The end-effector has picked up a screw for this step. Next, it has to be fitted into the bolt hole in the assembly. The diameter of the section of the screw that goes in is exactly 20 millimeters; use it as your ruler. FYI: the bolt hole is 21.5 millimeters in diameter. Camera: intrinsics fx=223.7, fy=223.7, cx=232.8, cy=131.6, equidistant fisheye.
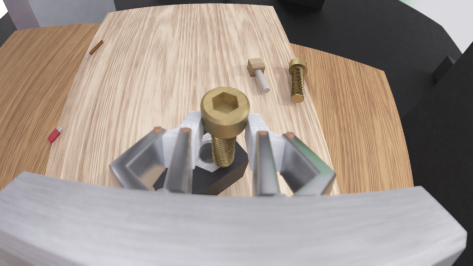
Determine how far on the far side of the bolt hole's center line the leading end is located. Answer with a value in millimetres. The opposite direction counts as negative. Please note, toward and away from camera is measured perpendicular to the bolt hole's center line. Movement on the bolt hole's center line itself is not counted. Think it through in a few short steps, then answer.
Leading end at [223, 157], bolt hole at [209, 151]
Gap along the axis ≈ 7.2 mm
Pushed straight in, it lands at [222, 160]
Its miss has a component of 8.6 px closer to the camera
Scale that way ≈ 0.96 px/mm
Offset = 8.6 / 0.96 = 9.0 mm
Answer: -9.0

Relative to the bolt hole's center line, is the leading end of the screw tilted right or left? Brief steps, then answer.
Leading end at [223, 157]
50 mm back along its center line: [224, 128]
If it were straight, that would be at [226, 130]
The difference has a component of 2.1 px left
At about 1.39 px/mm, that's 2.1 / 1.39 = 1.5 mm
Its rear end leans asin(1.5 / 50) = 2° that way, so its leading end points right
Answer: right

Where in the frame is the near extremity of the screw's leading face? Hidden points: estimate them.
[222, 166]

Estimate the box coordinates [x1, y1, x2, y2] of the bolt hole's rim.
[198, 141, 221, 161]

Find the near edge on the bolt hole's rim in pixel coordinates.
[209, 161]

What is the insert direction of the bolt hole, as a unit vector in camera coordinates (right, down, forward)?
[-0.09, 0.50, 0.86]

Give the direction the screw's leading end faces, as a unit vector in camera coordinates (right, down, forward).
[-0.06, 0.53, 0.85]

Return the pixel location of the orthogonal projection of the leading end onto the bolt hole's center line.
[209, 148]
